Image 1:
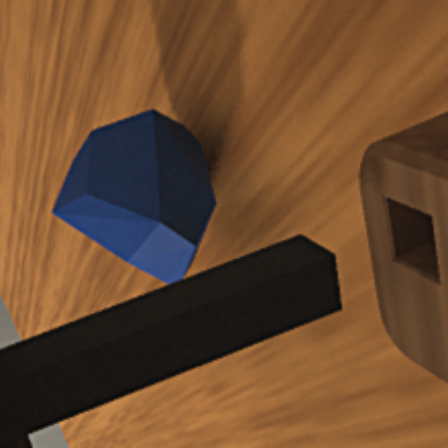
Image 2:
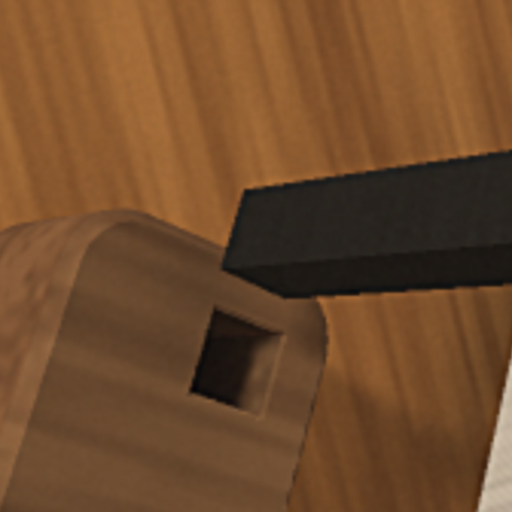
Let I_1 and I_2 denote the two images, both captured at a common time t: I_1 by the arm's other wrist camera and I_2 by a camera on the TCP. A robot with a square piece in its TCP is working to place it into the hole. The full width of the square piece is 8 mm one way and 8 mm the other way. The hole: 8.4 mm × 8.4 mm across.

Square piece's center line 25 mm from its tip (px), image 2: (451, 225)
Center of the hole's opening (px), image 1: (410, 239)
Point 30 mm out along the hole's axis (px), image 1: (182, 338)
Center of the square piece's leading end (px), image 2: (264, 245)

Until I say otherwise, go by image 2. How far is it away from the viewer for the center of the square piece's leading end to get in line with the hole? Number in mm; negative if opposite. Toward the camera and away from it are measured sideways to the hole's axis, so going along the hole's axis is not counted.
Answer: 1.0

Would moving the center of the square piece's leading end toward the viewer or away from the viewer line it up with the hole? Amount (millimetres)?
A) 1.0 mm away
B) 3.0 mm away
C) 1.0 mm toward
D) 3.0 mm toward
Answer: A
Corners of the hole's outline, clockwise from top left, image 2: (216, 308), (283, 335), (261, 416), (191, 392)
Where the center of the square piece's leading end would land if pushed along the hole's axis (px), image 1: (366, 251)
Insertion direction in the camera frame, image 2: [-0.72, 0.09, 0.69]

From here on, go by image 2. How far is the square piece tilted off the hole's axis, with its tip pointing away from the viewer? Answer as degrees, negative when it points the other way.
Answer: -2

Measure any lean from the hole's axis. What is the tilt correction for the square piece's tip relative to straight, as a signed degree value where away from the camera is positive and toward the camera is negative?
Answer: +2°
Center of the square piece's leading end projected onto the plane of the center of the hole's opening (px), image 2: (224, 249)
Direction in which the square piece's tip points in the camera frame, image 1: [0.93, -0.35, 0.14]
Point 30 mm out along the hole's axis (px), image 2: (447, 360)
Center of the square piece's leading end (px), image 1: (321, 271)

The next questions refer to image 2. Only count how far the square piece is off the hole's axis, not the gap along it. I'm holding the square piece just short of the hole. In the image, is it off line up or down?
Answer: up
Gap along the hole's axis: 6.7 mm
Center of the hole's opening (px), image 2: (239, 362)
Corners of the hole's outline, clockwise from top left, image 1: (384, 197), (430, 217), (438, 281), (393, 259)
